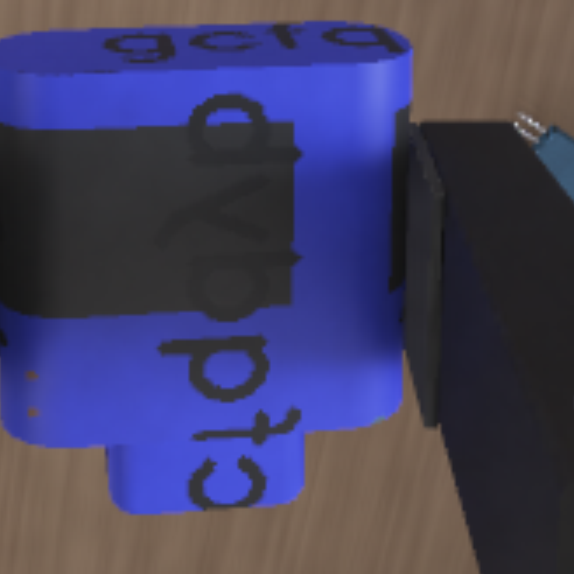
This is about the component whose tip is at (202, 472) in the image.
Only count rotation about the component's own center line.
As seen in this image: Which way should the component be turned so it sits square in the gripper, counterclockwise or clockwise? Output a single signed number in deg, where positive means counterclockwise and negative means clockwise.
-8
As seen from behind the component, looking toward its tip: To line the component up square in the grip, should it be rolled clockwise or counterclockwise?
clockwise
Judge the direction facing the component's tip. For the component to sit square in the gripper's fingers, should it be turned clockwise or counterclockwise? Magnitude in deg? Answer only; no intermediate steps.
counterclockwise, 8°
